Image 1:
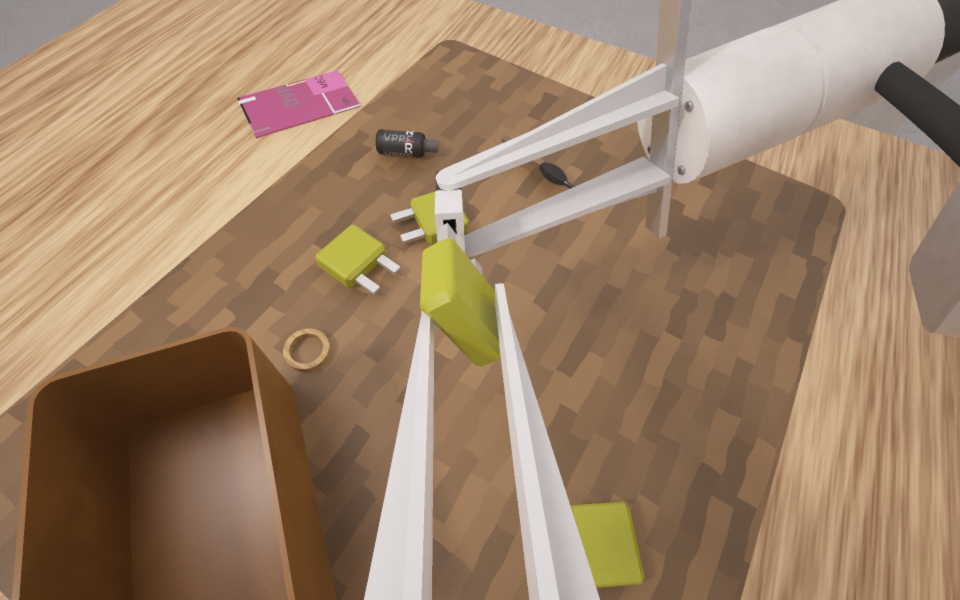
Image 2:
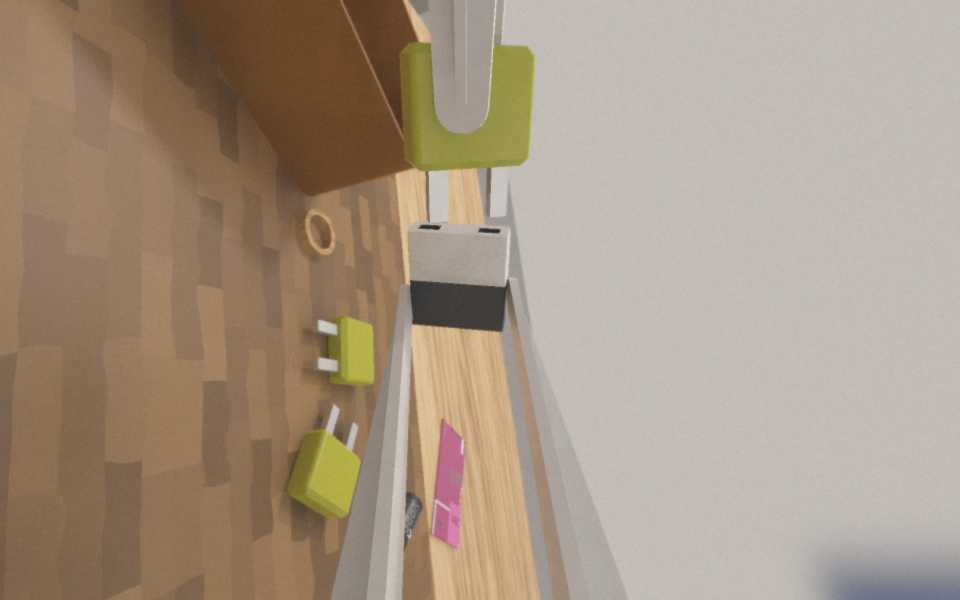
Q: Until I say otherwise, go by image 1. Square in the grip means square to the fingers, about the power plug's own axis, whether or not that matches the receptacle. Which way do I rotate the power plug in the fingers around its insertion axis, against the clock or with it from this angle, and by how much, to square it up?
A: With the clock, 30°
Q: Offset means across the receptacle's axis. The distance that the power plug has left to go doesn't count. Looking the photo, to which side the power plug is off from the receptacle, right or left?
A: Right
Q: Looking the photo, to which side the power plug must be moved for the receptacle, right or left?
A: Left
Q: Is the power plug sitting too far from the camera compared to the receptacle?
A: No
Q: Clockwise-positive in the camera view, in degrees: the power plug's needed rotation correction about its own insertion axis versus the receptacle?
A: 30°
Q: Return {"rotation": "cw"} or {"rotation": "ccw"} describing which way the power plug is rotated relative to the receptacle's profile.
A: {"rotation": "ccw"}
